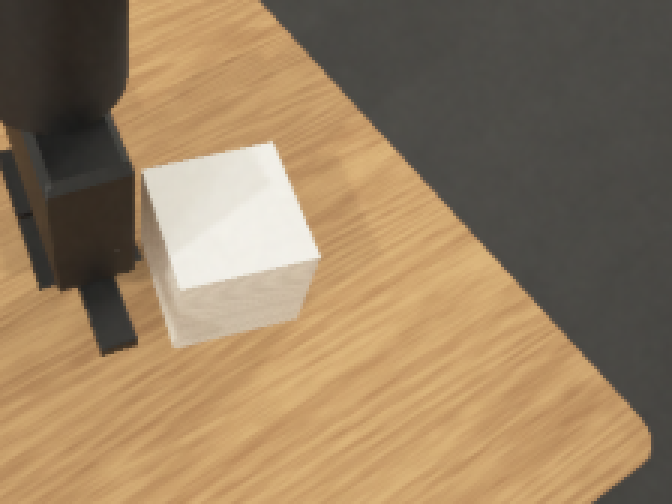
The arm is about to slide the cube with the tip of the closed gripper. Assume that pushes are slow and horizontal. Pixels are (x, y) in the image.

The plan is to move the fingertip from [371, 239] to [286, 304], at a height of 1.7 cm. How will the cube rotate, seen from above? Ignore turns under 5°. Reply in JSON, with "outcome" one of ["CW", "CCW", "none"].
{"outcome": "CW"}

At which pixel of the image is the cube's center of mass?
[222, 247]

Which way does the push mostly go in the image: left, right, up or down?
left
